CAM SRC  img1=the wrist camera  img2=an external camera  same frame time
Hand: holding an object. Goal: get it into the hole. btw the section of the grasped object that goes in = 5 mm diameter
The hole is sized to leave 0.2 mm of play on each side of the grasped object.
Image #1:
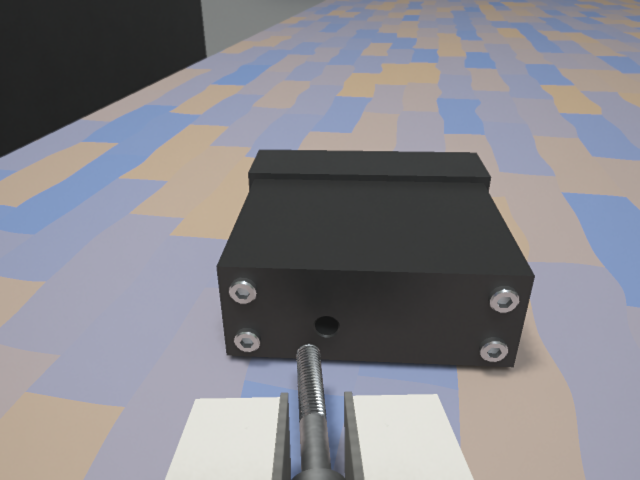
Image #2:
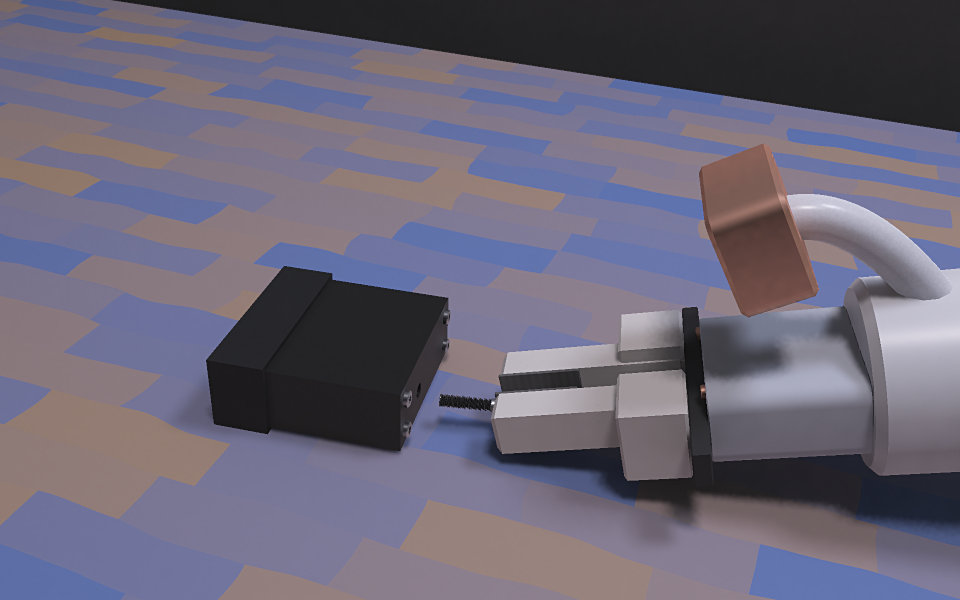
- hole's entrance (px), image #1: (326, 326)
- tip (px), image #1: (308, 352)
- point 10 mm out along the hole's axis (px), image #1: (324, 357)
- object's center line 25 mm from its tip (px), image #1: (315, 453)
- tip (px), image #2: (439, 400)
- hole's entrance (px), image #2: (418, 390)
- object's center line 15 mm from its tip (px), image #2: (481, 404)
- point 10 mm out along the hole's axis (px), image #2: (445, 395)
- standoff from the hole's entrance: 8.8 mm
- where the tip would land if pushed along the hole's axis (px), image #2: (416, 396)
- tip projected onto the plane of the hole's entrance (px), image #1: (311, 326)

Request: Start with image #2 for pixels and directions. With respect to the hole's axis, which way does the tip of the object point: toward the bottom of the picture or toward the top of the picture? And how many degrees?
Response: down, 4.2 deg

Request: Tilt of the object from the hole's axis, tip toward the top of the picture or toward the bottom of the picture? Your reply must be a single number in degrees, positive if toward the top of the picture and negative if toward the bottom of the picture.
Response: -4.2

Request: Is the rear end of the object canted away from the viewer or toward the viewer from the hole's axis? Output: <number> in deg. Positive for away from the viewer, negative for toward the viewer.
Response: +5.7

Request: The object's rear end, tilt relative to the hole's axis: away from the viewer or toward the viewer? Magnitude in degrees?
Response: away, 5.7 deg

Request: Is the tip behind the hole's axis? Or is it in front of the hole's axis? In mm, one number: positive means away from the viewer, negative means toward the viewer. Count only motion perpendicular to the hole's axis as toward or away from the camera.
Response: -2.7

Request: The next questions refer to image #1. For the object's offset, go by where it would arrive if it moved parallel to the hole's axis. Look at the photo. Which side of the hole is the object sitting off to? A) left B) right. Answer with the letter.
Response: A

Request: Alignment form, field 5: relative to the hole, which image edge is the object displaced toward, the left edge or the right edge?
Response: Left edge
